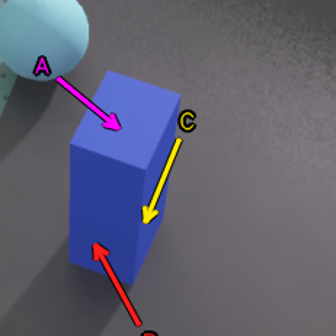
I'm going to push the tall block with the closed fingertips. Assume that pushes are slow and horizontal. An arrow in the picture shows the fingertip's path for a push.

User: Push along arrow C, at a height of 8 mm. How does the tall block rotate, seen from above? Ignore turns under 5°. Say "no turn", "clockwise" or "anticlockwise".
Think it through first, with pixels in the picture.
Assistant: The push goes from (179, 140) to (146, 220).
In the picture, it goes mostly down.
The center of mass is at (121, 183). Projected to the push's height, it's at (117, 229).
The push's line passes right of the center of mass.
Pushing down, right of the center of mass, turns it clockwise.
Answer: clockwise
